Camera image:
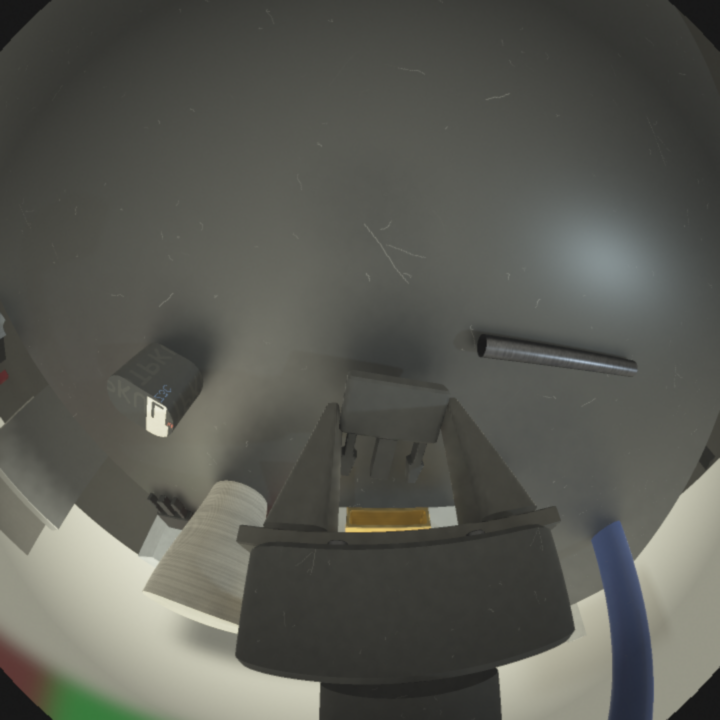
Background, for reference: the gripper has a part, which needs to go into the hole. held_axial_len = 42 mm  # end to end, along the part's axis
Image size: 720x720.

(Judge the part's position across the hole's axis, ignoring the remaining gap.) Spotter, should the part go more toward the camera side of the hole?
Yes
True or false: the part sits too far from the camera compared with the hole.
True
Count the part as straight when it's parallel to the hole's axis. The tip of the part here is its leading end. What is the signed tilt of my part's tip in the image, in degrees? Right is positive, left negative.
-5.4°
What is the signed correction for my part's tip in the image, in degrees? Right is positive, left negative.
5.4°
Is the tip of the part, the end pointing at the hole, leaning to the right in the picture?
No
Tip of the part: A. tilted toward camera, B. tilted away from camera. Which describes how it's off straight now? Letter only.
A
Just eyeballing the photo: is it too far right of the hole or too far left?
It's too far left.
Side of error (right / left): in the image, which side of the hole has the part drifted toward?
Left
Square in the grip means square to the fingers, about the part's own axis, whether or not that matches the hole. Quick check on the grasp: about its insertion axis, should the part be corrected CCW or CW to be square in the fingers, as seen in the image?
CW
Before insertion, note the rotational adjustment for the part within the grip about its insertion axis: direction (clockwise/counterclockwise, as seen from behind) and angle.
Clockwise, 2.8°
